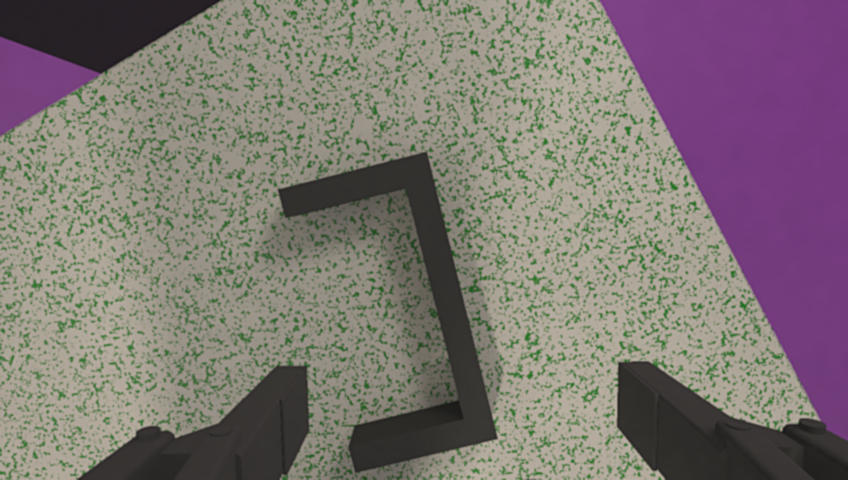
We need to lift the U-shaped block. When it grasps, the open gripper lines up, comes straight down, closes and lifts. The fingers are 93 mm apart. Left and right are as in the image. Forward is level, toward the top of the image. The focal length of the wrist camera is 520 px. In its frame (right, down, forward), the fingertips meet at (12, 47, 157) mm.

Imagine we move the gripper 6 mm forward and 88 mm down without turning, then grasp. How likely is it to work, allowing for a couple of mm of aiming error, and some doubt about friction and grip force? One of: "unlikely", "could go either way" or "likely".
unlikely

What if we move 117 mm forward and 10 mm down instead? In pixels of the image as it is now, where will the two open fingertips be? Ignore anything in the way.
(308, 7) and (617, 2)

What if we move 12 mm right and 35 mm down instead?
(361, 361) and (614, 358)

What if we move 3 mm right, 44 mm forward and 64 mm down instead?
(348, 235) and (571, 232)

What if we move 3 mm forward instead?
(308, 387) and (617, 383)
